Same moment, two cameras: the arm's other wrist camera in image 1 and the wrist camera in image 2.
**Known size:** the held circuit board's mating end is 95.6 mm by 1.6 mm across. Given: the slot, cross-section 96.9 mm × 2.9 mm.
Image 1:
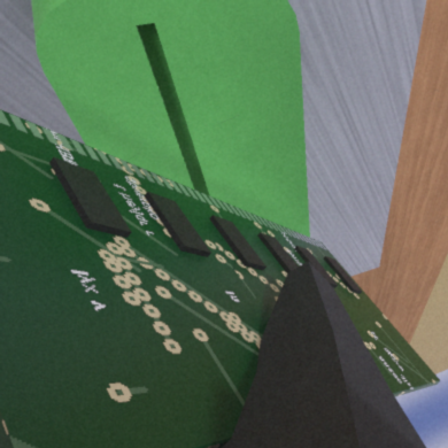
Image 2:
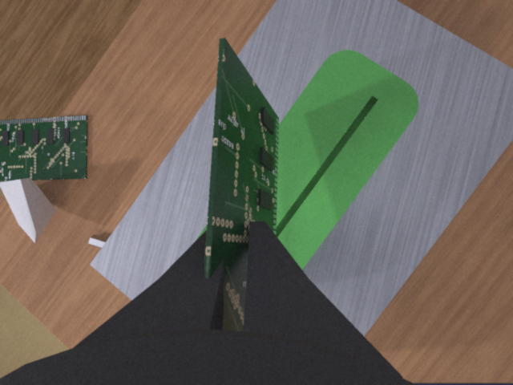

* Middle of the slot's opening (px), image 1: (209, 214)
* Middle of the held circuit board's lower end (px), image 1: (200, 195)
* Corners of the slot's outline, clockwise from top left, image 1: (138, 32), (156, 30), (243, 301), (235, 304)
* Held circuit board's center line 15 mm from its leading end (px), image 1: (238, 245)
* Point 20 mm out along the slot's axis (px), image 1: (229, 277)
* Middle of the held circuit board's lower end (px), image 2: (274, 237)
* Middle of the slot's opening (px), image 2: (305, 193)
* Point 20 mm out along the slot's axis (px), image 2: (306, 191)
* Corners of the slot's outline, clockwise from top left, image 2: (370, 98), (376, 102), (241, 286), (236, 281)
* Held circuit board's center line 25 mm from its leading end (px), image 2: (251, 234)
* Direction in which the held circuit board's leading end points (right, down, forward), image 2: [0.32, 0.19, 0.93]
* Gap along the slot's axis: 13 mm
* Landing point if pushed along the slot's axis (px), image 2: (276, 234)
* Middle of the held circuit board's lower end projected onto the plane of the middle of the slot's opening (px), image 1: (186, 152)

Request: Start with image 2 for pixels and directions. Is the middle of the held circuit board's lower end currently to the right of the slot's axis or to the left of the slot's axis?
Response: Left

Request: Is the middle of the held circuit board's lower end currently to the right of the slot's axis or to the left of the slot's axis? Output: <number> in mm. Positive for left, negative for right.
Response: 12

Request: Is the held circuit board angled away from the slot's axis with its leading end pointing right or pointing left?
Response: Right

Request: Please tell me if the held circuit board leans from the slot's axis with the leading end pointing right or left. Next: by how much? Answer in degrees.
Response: 11 degrees right

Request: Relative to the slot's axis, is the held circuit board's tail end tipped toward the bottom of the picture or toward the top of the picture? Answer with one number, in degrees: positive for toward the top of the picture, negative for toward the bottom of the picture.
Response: 8

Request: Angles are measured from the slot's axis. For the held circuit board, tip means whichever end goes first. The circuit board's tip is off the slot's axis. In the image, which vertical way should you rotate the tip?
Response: Up

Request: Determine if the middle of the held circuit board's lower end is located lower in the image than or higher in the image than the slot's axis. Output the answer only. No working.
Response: Lower

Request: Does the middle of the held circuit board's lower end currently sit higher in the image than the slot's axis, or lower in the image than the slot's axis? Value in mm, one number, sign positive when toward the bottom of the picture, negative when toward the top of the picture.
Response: 17

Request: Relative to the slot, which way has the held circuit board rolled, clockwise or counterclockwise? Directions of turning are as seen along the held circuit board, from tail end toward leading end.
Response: Counterclockwise

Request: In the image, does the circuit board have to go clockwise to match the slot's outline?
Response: Yes.

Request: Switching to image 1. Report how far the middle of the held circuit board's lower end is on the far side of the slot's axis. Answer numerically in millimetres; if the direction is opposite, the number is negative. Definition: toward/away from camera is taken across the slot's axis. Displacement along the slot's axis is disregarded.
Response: -21

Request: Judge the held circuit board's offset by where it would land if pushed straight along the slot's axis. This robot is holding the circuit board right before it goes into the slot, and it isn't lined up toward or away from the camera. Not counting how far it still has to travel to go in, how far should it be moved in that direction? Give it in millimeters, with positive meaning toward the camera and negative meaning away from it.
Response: -21 mm
